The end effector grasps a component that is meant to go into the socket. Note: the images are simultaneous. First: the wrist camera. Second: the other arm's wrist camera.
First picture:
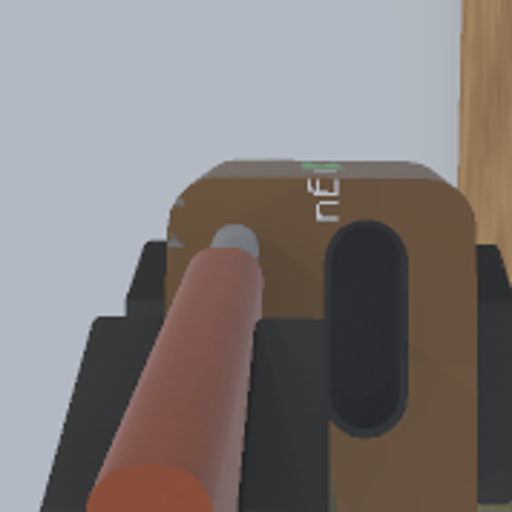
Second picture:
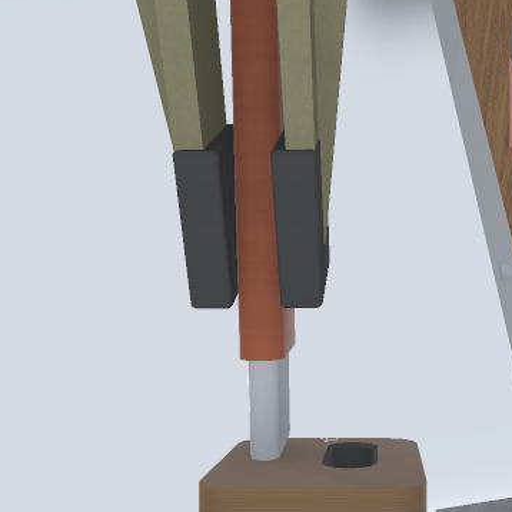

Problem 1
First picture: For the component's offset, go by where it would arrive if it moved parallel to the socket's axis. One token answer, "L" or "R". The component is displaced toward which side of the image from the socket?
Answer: L
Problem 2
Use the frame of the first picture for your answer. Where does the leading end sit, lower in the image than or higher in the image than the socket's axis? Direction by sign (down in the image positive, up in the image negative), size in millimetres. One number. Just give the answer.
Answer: -2.2
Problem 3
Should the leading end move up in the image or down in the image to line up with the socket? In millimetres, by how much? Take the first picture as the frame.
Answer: down, 2.2 mm
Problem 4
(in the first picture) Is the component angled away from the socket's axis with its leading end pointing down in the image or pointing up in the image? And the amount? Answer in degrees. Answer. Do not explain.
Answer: up, 6°
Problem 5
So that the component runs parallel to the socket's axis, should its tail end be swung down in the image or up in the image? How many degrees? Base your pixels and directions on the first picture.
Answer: up, 6°
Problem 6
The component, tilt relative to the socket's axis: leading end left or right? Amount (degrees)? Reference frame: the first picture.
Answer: 0°
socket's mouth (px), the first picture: [365, 327]
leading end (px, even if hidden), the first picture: [234, 309]
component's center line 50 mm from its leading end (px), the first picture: [194, 462]
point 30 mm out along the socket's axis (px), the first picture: [374, 376]
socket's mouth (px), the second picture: [351, 454]
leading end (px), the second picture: [271, 445]
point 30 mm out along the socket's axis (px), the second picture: [351, 295]
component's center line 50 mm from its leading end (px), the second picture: [265, 180]
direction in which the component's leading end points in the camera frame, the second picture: [0.01, 0.99, 0.11]
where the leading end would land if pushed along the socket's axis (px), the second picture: [271, 451]
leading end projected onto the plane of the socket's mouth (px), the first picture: [235, 308]
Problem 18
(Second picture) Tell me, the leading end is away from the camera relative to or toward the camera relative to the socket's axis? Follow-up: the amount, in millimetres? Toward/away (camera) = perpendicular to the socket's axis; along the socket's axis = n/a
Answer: away, 3.5 mm
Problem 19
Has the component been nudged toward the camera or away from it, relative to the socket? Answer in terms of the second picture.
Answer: Away from it
